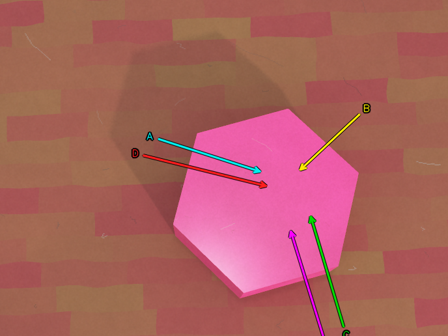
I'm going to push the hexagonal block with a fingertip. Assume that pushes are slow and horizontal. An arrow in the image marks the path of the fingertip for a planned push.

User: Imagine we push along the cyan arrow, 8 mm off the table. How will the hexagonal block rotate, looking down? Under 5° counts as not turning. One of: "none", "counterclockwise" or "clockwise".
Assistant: clockwise
